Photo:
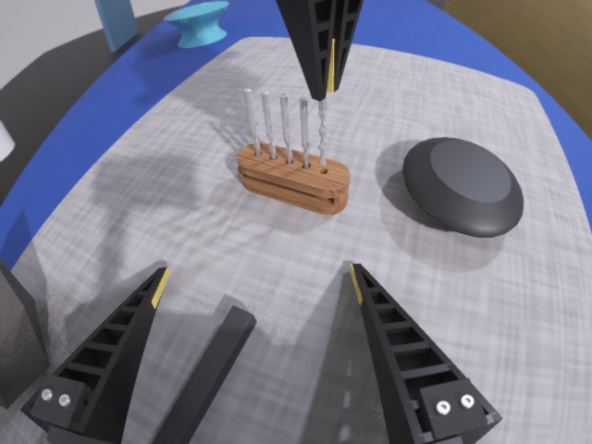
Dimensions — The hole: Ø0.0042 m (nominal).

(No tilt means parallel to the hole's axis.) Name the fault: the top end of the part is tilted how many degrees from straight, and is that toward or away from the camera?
3 degrees away from the camera

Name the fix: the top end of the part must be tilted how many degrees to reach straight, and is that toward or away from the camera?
3 degrees toward the camera

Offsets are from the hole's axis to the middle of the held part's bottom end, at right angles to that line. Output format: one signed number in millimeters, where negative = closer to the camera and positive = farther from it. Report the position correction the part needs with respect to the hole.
4.6

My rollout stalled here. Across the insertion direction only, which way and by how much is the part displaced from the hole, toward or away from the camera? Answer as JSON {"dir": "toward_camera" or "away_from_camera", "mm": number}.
{"dir": "toward_camera", "mm": 4.6}
